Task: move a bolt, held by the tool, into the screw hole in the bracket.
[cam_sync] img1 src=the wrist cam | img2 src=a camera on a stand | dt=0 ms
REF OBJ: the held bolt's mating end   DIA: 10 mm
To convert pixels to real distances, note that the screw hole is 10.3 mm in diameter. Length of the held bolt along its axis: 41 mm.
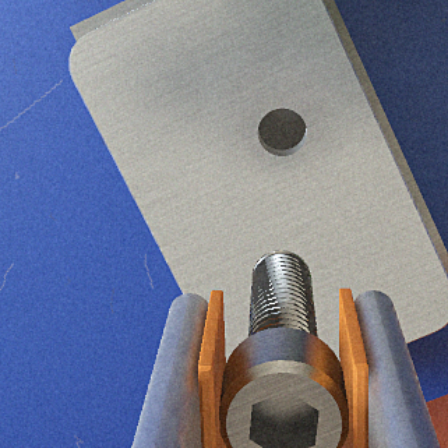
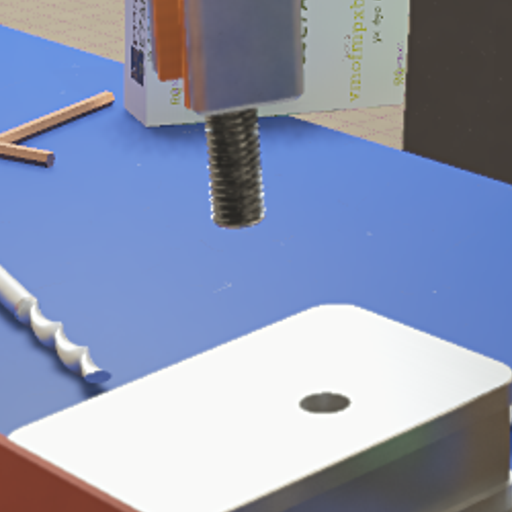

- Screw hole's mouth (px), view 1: [282, 132]
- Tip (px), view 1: [281, 276]
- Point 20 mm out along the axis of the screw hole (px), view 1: [283, 157]
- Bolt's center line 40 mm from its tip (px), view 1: [283, 417]
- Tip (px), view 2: [238, 219]
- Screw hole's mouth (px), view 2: [324, 403]
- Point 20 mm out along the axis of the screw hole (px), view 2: [321, 308]
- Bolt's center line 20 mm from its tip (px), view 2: [231, 117]
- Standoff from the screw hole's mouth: 40.3 mm
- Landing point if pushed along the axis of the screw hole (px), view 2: [249, 414]
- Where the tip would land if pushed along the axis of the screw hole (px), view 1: [279, 200]
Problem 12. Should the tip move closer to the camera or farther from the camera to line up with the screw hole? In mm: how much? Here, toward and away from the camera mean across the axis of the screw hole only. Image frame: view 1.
Closer, 14.9 mm
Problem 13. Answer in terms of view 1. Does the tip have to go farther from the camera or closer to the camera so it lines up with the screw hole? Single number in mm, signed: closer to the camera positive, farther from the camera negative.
14.9
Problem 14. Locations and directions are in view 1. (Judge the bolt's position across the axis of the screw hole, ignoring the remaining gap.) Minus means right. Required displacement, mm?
-1.1 mm
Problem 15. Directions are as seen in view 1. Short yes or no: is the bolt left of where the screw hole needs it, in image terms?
Yes
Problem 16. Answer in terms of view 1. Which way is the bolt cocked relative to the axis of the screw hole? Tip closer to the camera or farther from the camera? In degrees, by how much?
Closer, 1°
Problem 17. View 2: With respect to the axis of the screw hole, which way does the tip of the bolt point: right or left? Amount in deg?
Right, 1°
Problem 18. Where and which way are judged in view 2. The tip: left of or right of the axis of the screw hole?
Left
